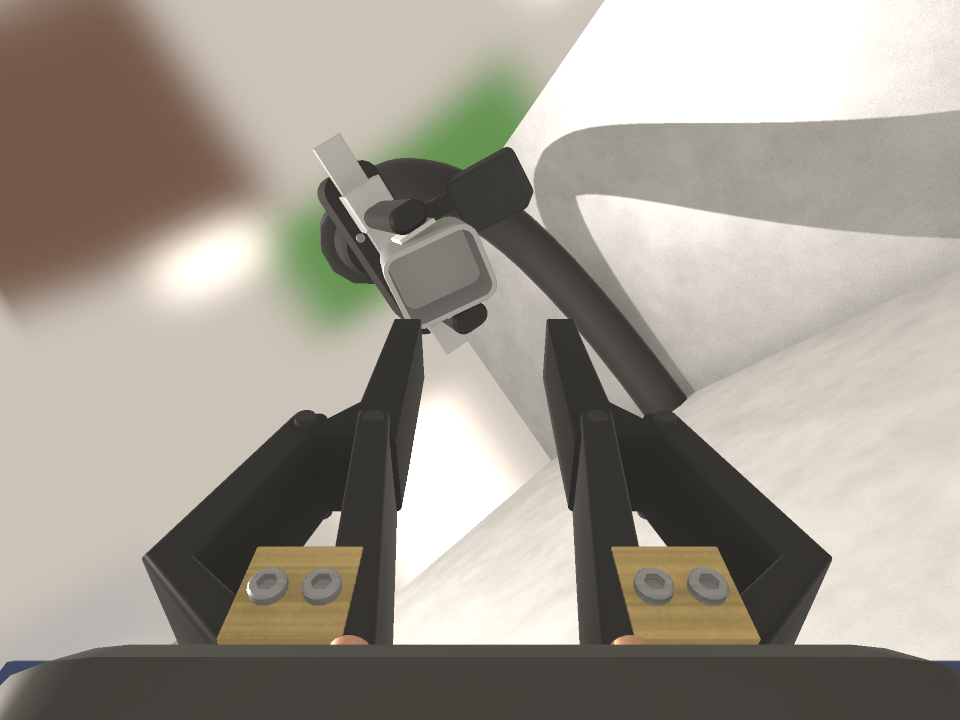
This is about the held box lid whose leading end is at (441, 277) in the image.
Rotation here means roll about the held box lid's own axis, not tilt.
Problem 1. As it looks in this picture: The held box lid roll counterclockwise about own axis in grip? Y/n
No

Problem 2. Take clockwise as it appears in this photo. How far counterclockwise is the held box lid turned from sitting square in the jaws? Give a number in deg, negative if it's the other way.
-7

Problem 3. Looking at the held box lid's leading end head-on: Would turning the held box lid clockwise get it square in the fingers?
No

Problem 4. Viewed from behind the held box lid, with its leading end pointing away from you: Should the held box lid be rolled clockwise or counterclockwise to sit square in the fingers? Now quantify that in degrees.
Clockwise, 7°
